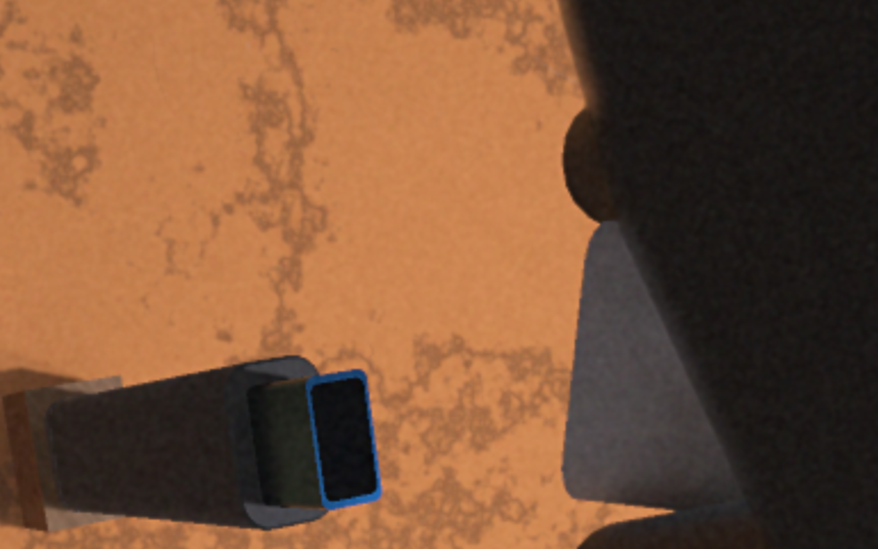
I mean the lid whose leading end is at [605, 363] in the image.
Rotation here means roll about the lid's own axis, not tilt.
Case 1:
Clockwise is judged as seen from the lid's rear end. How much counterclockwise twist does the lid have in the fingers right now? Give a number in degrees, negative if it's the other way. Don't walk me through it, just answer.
8
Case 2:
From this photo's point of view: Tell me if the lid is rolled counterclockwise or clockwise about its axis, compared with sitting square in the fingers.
counterclockwise
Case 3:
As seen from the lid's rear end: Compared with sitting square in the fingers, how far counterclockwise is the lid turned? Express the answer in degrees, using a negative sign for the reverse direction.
8
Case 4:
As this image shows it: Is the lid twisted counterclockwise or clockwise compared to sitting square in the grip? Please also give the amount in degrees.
8° counterclockwise
